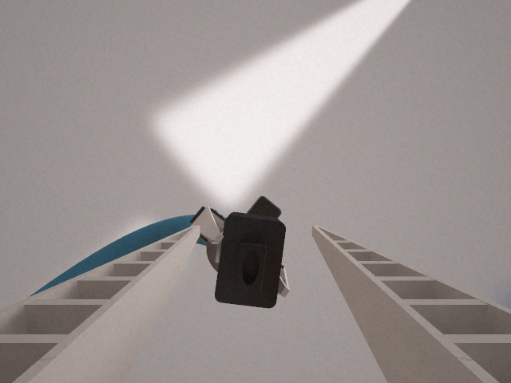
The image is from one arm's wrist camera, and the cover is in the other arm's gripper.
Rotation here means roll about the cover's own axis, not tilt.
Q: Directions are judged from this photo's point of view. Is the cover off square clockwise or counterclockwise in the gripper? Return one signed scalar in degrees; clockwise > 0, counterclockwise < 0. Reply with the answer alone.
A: -31
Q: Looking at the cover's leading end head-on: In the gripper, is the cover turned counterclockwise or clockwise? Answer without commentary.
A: counterclockwise
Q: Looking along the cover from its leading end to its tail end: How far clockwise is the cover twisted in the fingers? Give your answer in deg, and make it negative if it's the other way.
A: -31
